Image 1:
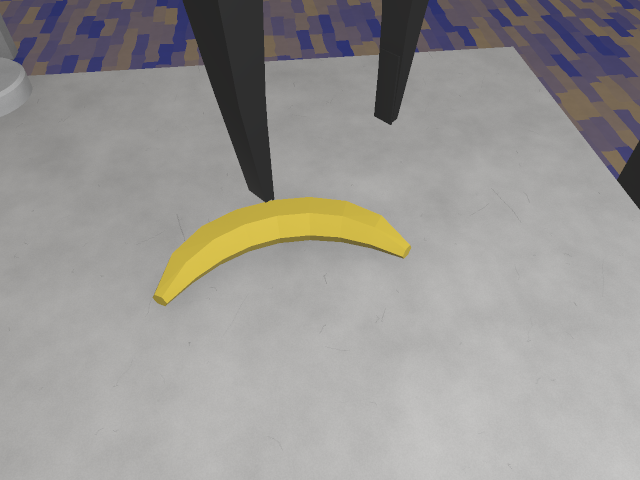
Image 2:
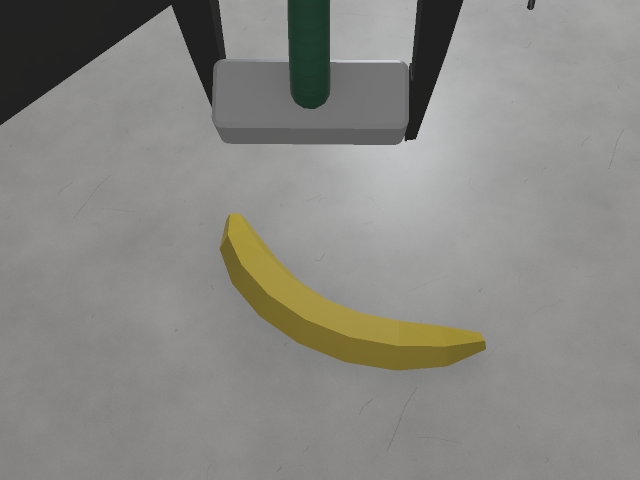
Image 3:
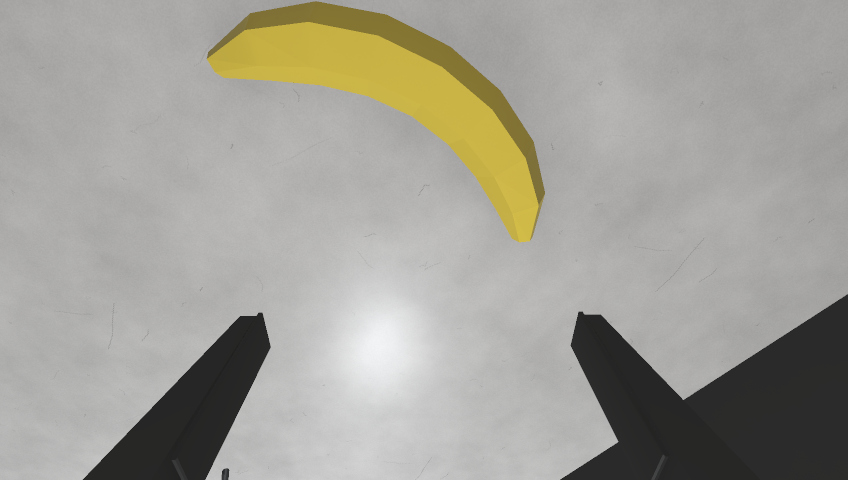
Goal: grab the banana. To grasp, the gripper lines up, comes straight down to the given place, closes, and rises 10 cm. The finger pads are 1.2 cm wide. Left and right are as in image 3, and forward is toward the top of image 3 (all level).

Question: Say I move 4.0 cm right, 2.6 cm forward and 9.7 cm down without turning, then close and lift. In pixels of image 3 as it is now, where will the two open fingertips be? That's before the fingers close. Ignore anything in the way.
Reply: [416, 149] and [594, 149]

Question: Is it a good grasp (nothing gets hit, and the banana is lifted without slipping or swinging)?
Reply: Yes.
